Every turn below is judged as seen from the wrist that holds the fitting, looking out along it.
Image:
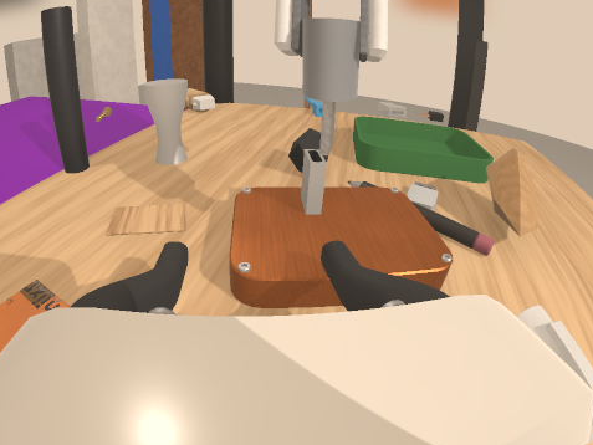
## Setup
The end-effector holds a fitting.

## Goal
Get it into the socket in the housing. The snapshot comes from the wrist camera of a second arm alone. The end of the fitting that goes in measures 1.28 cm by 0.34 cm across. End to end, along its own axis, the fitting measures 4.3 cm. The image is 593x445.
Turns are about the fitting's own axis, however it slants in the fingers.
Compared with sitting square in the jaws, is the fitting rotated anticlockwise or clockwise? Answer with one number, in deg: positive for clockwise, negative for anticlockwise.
0
